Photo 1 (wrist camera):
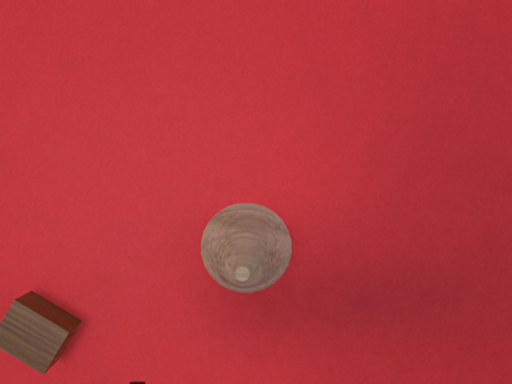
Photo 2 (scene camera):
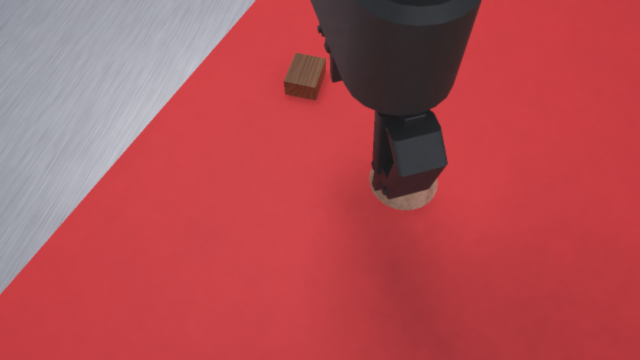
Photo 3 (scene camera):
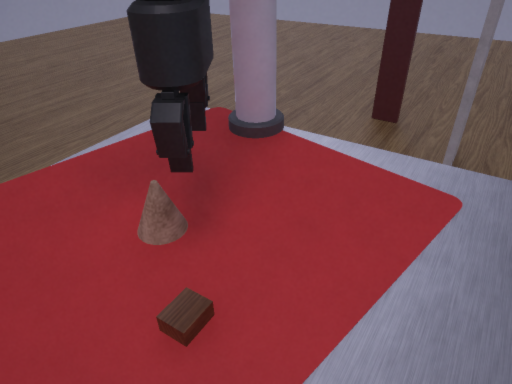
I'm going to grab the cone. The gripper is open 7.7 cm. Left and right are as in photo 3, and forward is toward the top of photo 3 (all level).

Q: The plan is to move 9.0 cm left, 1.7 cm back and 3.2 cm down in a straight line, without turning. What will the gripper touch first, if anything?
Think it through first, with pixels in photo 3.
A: Path of the gripper's tip: (190, 148) to (97, 188)
Height above the table: 9.2 cm to 6.0 cm
Nothing is in the way.
Answer: Nothing
